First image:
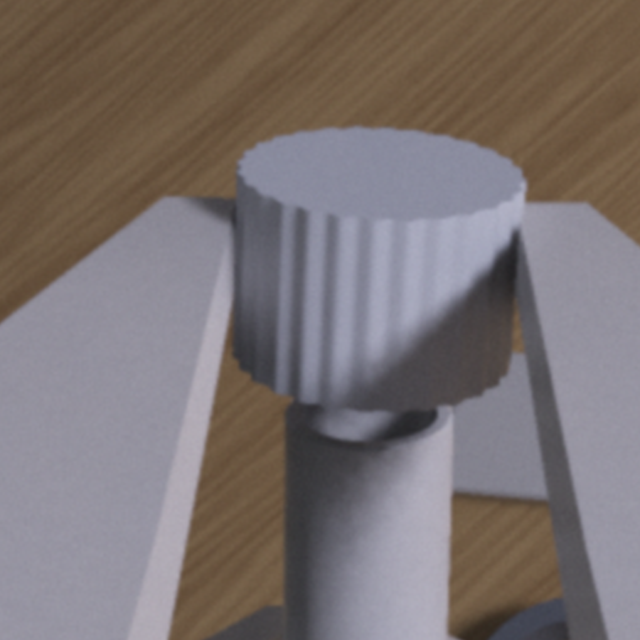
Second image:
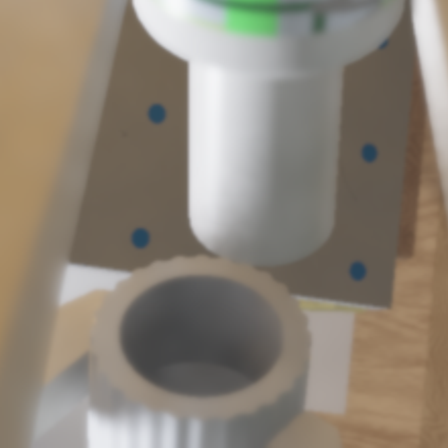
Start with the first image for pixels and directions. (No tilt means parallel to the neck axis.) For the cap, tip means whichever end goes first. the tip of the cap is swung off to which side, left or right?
left
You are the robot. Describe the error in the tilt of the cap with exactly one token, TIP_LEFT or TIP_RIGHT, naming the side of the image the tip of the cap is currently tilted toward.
TIP_LEFT
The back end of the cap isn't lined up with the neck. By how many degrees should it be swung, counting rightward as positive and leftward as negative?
-2°
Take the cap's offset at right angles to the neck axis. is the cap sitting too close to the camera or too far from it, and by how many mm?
too close to the camera, 6.9 mm
